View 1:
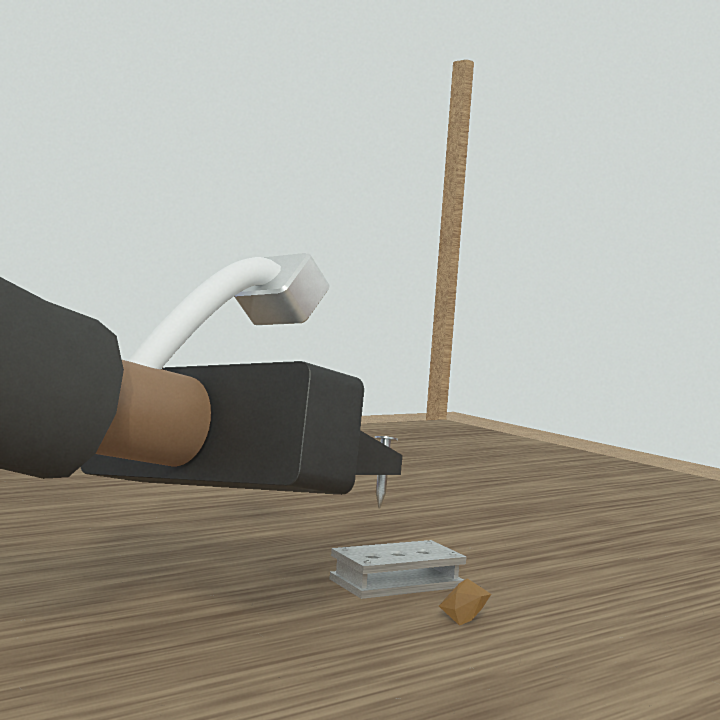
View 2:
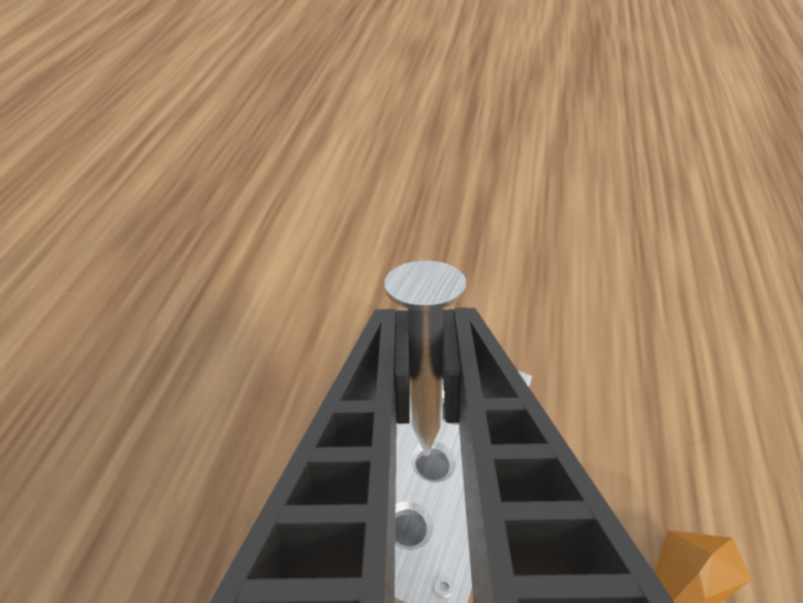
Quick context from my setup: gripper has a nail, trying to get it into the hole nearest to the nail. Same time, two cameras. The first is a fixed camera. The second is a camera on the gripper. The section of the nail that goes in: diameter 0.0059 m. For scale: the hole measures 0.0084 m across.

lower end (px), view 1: (379, 508)
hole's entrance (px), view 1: (372, 555)
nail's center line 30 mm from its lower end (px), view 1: (384, 455)
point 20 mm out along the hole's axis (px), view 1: (374, 520)
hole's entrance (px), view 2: (409, 525)
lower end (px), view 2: (426, 454)
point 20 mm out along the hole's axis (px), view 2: (421, 483)
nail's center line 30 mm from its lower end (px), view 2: (425, 331)
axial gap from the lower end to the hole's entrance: 26.5 mm
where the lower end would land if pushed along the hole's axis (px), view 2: (409, 512)
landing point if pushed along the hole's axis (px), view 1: (375, 554)
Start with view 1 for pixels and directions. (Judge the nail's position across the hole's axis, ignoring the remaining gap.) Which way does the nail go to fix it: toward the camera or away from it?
Toward the camera, 2.2 mm.
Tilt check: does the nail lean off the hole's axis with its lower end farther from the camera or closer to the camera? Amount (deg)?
closer, 15 degrees
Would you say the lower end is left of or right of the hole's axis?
right
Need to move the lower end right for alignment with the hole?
no
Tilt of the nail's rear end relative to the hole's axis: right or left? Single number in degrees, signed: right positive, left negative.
1
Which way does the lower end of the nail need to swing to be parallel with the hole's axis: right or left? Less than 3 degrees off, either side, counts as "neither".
neither
